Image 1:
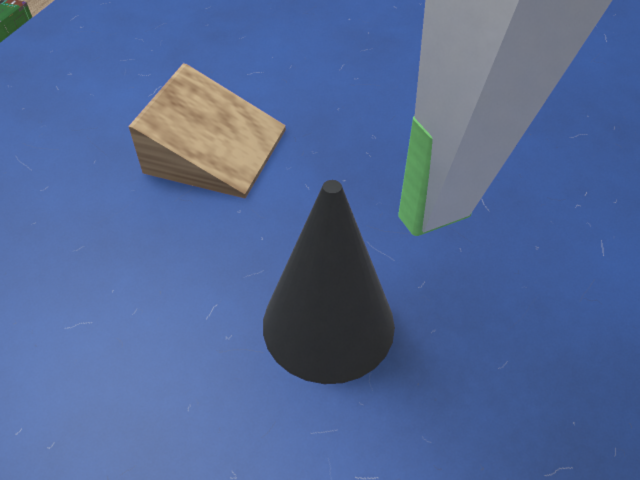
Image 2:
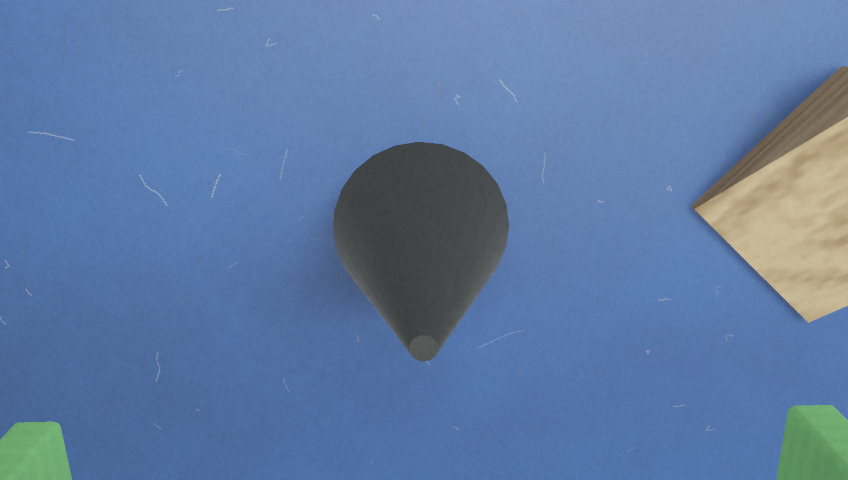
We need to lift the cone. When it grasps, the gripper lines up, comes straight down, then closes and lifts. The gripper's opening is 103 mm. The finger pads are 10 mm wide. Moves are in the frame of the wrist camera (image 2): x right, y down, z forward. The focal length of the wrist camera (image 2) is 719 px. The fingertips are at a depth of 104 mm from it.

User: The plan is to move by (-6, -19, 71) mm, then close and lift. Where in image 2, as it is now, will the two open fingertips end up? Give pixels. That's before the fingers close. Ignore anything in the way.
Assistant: (190, 291) and (612, 282)

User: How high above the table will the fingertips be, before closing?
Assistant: 45 mm

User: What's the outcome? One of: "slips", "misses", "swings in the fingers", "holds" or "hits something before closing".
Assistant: holds

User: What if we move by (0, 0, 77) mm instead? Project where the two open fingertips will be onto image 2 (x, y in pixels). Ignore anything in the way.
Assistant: (220, 367) and (628, 358)

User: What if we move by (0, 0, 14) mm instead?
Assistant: (111, 433) and (738, 419)

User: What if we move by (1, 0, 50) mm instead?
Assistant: (190, 388) and (671, 378)

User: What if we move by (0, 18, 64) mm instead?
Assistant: (204, 453) and (645, 444)
